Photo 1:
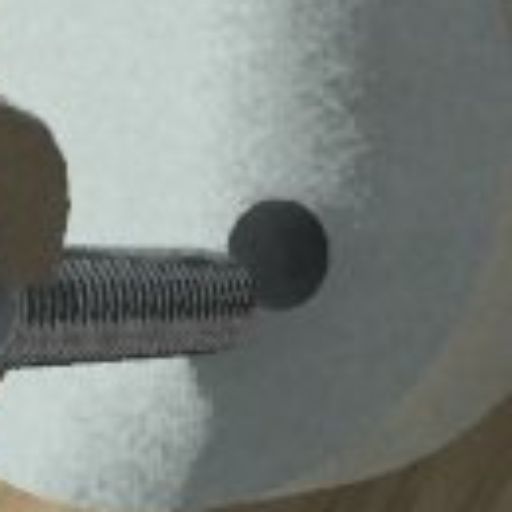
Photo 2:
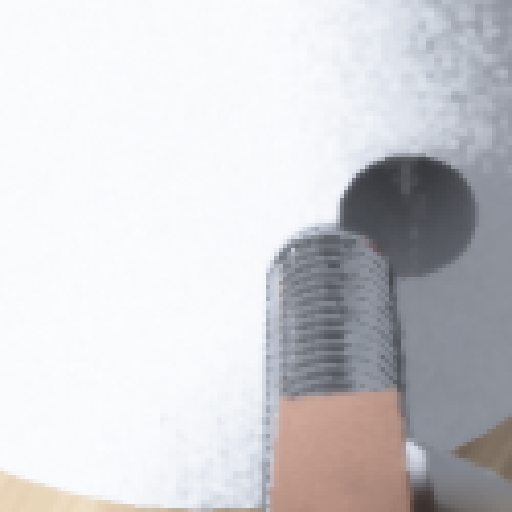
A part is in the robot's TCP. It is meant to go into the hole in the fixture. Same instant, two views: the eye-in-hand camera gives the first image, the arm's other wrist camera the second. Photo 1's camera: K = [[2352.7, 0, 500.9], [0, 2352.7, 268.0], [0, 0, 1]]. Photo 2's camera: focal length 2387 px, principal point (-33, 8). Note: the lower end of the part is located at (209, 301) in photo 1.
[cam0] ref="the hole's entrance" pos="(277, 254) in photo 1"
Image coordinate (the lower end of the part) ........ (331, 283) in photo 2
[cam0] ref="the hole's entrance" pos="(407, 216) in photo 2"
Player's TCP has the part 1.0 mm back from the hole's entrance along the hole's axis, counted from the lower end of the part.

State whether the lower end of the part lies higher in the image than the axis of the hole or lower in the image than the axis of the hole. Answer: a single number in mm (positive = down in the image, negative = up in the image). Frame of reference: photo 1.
3.6

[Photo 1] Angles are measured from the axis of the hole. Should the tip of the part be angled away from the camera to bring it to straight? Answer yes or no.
yes

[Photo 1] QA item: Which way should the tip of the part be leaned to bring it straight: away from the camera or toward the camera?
The tip should be leaned 2° away from the camera.

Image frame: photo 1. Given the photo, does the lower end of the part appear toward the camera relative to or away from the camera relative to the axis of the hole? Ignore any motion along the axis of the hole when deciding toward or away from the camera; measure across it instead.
Away

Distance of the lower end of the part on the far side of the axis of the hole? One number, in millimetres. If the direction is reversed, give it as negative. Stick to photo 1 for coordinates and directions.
4.9
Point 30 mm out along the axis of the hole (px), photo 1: (77, 243)
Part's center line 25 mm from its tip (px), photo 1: (27, 306)
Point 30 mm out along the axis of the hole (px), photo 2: (455, 510)
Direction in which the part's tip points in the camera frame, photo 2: [0.12, -0.41, 0.90]
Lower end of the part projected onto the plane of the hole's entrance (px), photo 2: (330, 275)
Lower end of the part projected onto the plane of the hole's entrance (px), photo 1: (215, 301)

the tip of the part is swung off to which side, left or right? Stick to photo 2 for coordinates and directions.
right

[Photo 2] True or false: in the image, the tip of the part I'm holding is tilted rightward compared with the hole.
True
